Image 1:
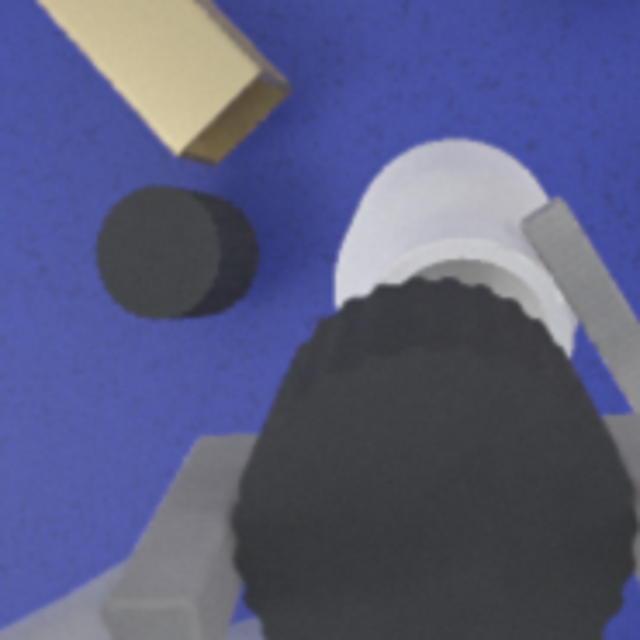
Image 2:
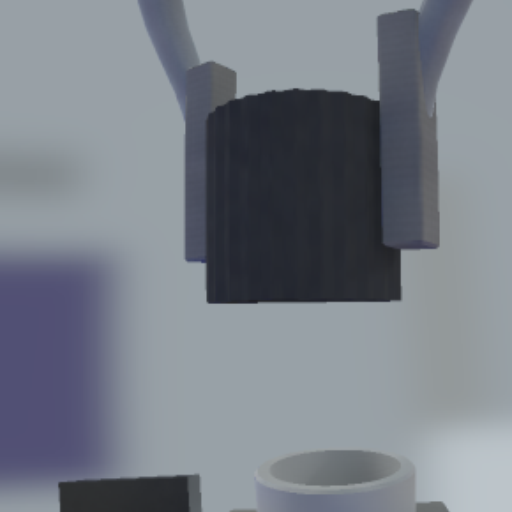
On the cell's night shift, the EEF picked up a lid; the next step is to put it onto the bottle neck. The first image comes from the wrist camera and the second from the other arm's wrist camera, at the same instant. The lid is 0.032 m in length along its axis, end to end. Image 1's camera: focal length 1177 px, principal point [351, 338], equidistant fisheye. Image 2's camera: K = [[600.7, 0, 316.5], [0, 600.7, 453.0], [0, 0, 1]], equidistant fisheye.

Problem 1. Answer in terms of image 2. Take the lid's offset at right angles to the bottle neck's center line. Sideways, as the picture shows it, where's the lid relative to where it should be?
Too far left
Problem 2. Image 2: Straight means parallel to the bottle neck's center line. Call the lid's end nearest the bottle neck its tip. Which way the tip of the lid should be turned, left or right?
It should be turned to the right.
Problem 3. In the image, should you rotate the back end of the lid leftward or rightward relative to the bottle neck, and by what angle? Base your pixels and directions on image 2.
Leftward, 2.2°
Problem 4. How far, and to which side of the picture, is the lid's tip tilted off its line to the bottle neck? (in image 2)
2.2° to the left
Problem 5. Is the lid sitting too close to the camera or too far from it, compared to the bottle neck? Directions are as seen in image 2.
Too far
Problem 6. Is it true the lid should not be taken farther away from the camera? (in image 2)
Yes
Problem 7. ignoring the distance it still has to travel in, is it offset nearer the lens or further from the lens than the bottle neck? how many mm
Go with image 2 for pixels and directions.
further from the lens, 1.2 mm
